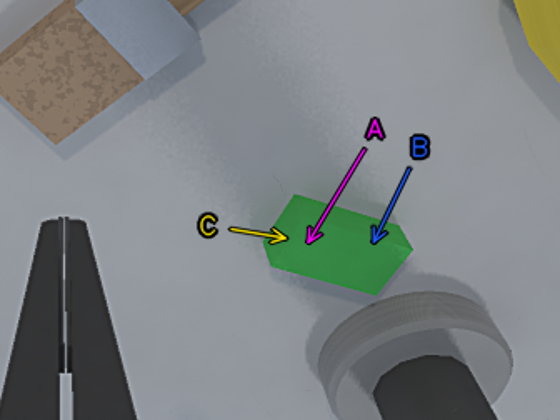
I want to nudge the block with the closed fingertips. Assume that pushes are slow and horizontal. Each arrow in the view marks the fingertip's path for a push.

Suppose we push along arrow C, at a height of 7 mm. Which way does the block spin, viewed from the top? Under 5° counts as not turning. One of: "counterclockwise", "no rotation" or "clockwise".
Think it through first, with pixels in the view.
The push goes from (230, 229) to (285, 238).
In the view, it goes mostly right.
The center of mass is at (336, 245).
The push's line passes through the center of mass.
Pushing right, through the center of mass, slides it with almost no turn.
Answer: no rotation
